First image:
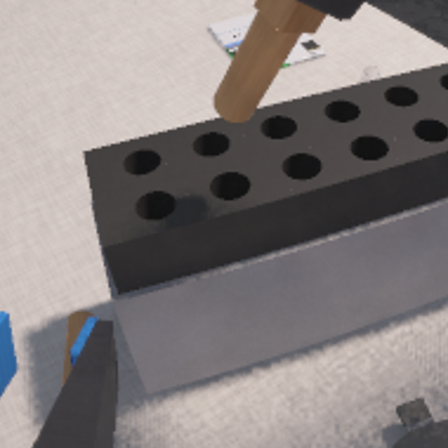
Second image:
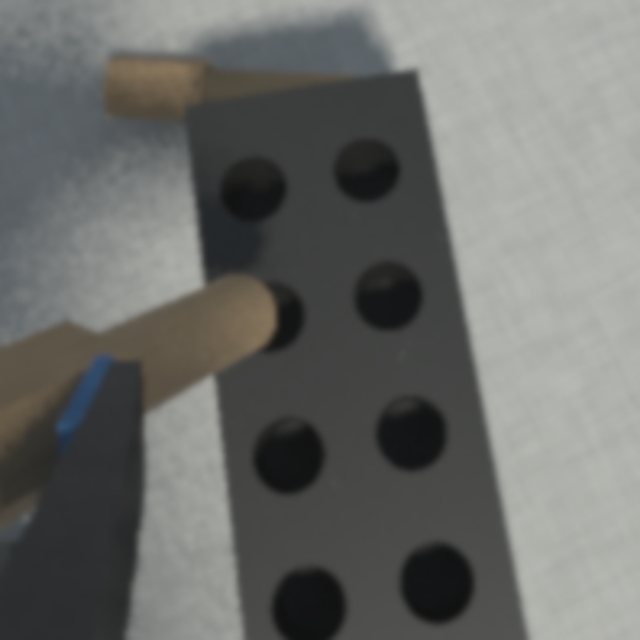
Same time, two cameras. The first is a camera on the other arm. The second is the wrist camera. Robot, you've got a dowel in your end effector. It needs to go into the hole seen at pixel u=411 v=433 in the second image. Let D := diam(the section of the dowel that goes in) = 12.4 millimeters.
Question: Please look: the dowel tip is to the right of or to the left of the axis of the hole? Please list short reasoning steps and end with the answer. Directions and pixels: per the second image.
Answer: Tip at (243, 311), hole at (411, 433)
Gap along the axis ≈ 31.8 mm
Pushed straight in, it lands at (264, 332)
Its miss has a component of 148.7 px to the left
Scale that way ≈ 5.45 px/mm
Offset = 148.7 / 5.45 = 27.3 mm
Final answer: Left

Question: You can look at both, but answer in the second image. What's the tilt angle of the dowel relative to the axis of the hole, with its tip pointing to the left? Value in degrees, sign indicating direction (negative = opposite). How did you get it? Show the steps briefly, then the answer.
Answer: Tip at (243, 311)
50 mm back along its center line: (48, 411)
If it were straight, that would be at (190, 257)
The difference has a component of 141.2 px to the left
At about 8.5 px/mm, that's 141.2 / 8.5 = 16.6 mm
Its tail end leans asin(16.6 / 50) = 19° that way, so its tip points to the right
Final answer: -19

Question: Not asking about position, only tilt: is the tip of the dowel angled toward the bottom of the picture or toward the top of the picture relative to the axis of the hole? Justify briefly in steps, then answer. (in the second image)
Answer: Tip at (243, 311)
50 mm back along its center line: (48, 411)
If it were straight, that would be at (190, 257)
The difference has a component of 148.6 px toward the bottom of the picture
At about 8.73 px/mm, that's 148.6 / 8.73 = 17.0 mm
Its tail end leans asin(17.0 / 50) = 20° that way, so its tip points toward the top of the picture
Final answer: Up

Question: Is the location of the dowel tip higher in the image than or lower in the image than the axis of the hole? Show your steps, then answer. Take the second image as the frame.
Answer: Tip at (243, 311), hole at (411, 433)
Gap along the axis ≈ 31.8 mm
Pushed straight in, it lands at (264, 332)
Its miss has a component of 100.3 px toward the top of the picture
Scale that way ≈ 5.66 px/mm
Offset = 100.3 / 5.66 = 17.7 mm
Final answer: Higher

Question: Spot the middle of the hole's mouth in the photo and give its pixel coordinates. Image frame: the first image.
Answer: (278, 127)

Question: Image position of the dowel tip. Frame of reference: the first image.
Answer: (232, 107)

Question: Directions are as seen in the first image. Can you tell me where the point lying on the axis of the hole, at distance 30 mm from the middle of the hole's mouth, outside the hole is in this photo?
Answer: (275, 55)

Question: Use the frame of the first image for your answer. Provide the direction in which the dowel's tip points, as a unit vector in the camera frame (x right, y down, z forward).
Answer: [-0.34, 0.52, 0.78]

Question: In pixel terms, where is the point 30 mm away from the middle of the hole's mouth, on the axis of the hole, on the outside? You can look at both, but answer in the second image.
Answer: (414, 428)

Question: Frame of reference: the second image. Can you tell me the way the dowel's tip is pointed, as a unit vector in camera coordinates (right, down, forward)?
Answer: [0.33, -0.01, 0.94]

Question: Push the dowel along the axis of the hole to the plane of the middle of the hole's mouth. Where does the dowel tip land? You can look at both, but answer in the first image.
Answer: (239, 186)

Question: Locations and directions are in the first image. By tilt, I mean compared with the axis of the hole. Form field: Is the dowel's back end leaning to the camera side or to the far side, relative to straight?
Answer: The back end leans 18° to the camera side.
